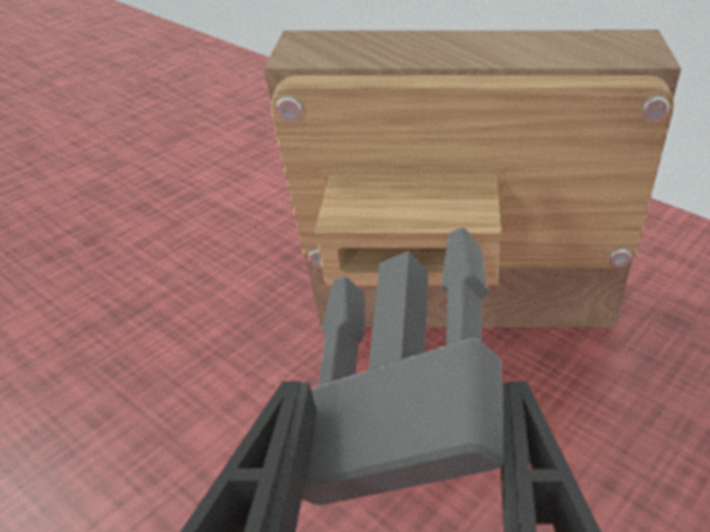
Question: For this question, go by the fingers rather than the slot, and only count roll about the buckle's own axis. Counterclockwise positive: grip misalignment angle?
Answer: +31°
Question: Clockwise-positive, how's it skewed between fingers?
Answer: -31°
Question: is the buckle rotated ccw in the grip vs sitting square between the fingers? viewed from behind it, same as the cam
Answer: yes
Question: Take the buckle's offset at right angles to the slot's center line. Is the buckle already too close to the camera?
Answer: Yes
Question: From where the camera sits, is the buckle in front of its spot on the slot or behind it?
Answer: in front
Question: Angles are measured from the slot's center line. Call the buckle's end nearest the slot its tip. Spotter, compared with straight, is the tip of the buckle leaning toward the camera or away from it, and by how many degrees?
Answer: Toward the camera, 11°
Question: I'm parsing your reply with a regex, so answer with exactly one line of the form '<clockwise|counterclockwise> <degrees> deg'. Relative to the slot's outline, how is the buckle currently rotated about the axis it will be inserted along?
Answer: counterclockwise 31 deg
